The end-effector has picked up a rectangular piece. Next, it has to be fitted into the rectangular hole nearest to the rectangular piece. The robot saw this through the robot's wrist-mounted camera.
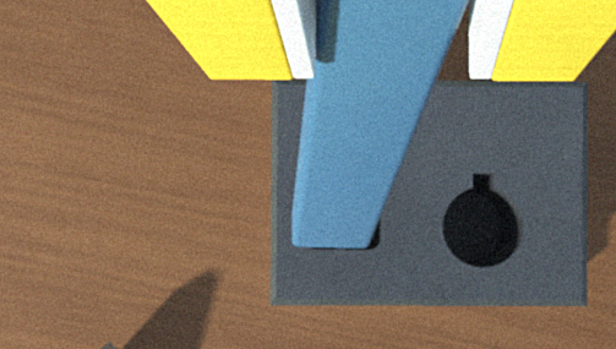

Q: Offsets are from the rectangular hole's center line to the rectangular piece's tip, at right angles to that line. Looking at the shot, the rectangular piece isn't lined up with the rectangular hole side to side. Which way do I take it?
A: Right

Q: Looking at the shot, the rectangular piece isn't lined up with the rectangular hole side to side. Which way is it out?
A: Left

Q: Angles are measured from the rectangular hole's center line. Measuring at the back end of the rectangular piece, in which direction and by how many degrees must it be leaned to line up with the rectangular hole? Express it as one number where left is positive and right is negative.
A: +7°

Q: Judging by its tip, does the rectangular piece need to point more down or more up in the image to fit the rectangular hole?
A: up
